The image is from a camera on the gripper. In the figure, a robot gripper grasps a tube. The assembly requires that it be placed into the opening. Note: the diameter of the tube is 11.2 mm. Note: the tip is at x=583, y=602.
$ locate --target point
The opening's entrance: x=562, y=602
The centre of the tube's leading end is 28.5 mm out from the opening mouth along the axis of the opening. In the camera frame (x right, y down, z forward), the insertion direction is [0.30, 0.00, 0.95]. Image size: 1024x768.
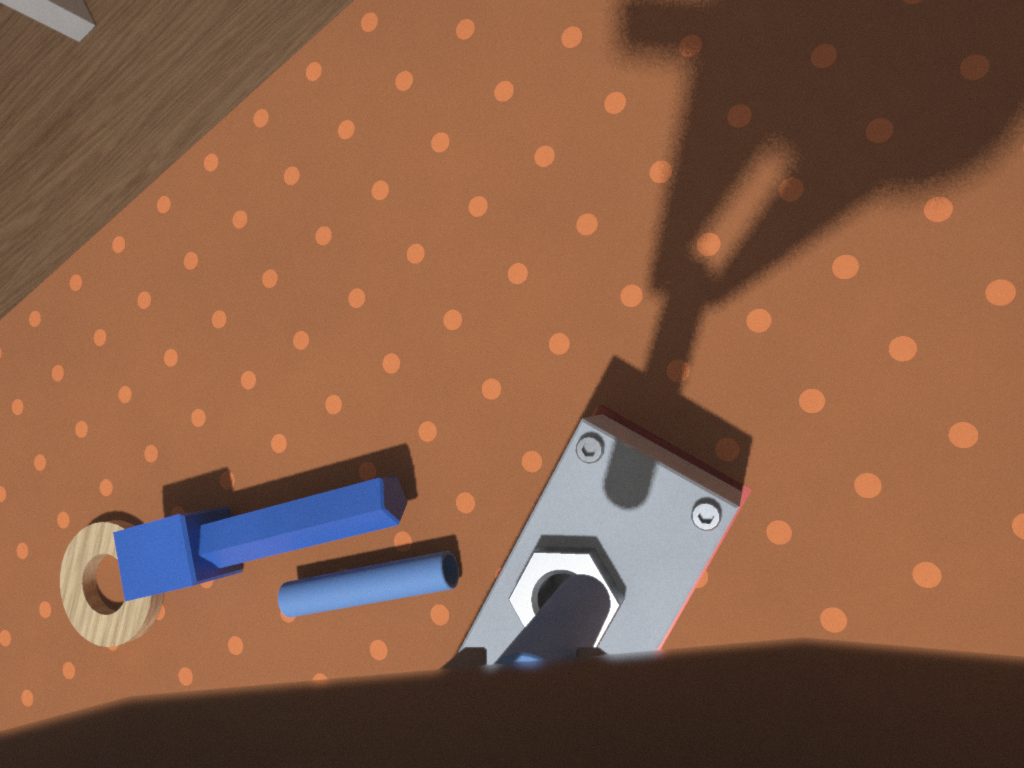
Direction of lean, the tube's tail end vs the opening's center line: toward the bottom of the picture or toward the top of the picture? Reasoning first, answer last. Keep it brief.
Tip at x=583, y=602
30 mm back along its center line: x=558, y=640
If it were straight, that would be at x=544, y=649
The difference has a component of 10.5 px toward the top of the picture
At about 6.05 px/mm, that's 10.5 / 6.05 = 1.7 mm
Its tail end leans asin(1.7 / 30) = 3° that way, so its tip points toward the bottom of the picture
Answer: up
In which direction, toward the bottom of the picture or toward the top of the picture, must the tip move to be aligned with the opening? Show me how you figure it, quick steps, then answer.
Tip at x=583, y=602, opening at x=562, y=602
Gap along the axis ≈ 28.5 mm
Pushed straight in, it lands at x=609, y=570
Its miss has a component of 36.0 px toward the top of the picture
Scale that way ≈ 4.21 px/mm
Offset = 36.0 / 4.21 = 8.6 mm
Answer: down
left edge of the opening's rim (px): x=536, y=600
